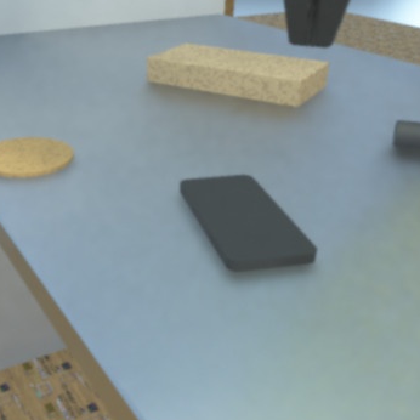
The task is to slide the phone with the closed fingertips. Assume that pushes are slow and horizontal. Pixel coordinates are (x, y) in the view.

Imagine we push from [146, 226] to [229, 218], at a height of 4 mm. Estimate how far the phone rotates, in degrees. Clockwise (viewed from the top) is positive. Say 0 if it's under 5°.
0
